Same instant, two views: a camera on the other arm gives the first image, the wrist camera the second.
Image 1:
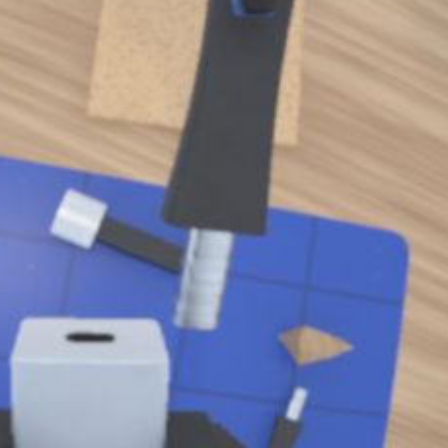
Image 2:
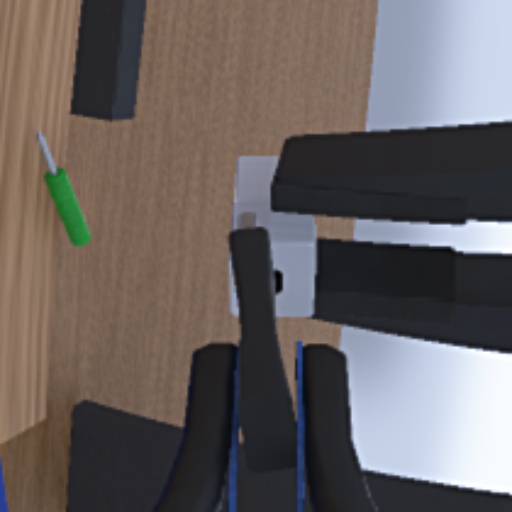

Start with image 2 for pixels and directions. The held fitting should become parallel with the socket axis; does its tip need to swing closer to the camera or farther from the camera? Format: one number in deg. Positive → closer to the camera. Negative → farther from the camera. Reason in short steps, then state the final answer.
If it were straight, the held fitting would be seen about 35° from end-on
It's seen about 28° from end-on
Its tail end leans 35 - 28 = 7° closer to the camera, so its tip points farther from the camera
So: +7
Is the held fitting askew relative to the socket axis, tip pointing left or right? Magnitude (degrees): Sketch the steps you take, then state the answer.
Tip at (248, 225)
50 mm back along its center line: (265, 391)
If it were straight, that would be at (236, 423)
The difference has a component of 27.4 px right
At about 7.39 px/mm, that's 27.4 / 7.39 = 3.7 mm
Its tail end leans asin(3.7 / 50) = 4° that way, so its tip points left
So: 4 degrees left
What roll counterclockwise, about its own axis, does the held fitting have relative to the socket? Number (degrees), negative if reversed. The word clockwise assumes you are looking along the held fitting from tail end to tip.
+7
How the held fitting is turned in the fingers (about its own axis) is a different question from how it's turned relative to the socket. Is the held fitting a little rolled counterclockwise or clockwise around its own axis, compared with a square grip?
counterclockwise
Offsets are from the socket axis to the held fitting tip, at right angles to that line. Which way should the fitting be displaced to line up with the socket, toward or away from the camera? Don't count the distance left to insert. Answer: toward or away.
away
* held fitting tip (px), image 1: (193, 323)
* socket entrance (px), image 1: (90, 337)
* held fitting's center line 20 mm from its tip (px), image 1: (221, 174)
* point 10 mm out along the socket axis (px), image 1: (91, 259)
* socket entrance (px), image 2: (272, 282)
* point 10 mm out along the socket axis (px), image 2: (271, 315)
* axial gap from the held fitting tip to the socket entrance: 0.5 mm
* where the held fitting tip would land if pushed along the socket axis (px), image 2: (248, 224)
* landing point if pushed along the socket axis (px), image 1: (193, 327)
